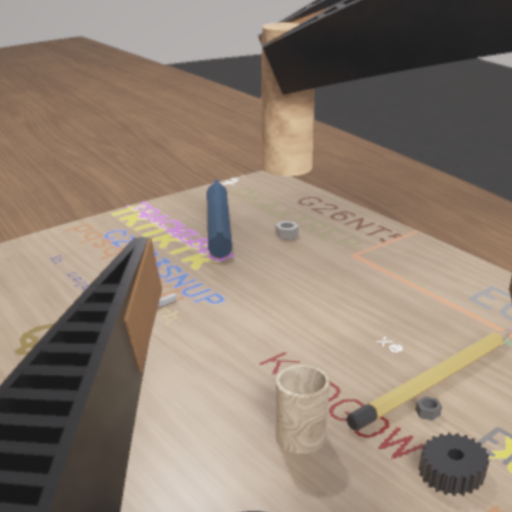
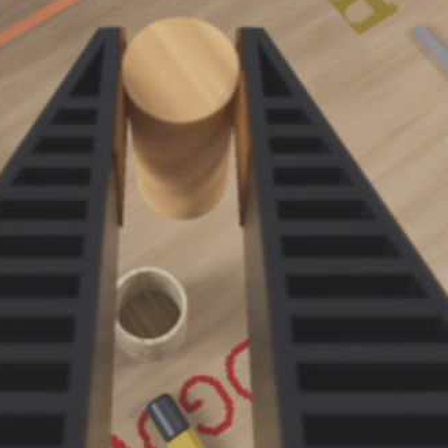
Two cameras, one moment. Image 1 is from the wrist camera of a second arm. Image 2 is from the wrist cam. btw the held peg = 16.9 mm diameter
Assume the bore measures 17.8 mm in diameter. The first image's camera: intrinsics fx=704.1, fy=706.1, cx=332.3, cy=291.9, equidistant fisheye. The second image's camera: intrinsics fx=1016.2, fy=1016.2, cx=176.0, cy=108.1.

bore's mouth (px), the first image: [302, 379]
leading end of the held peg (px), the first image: [286, 167]
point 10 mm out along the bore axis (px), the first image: [303, 357]
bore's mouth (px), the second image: [148, 304]
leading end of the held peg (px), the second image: [182, 177]
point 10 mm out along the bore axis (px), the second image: [147, 296]
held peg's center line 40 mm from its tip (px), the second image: [180, 87]
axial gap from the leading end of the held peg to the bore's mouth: 80.2 mm
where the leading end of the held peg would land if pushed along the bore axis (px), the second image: [180, 278]
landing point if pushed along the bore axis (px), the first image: [282, 368]
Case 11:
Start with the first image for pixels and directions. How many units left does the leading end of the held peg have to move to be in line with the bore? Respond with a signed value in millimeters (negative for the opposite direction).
-7.8
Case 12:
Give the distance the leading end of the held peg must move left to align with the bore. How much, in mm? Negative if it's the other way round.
-7.8
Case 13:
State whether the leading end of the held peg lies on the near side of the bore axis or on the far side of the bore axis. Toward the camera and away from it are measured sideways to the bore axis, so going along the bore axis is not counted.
far side
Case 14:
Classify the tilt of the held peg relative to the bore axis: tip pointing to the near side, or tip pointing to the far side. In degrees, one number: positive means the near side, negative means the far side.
-0.8
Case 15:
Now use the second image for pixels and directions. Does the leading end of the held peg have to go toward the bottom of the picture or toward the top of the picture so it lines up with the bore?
down
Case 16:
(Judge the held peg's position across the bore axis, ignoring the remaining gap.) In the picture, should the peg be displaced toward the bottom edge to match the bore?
Yes
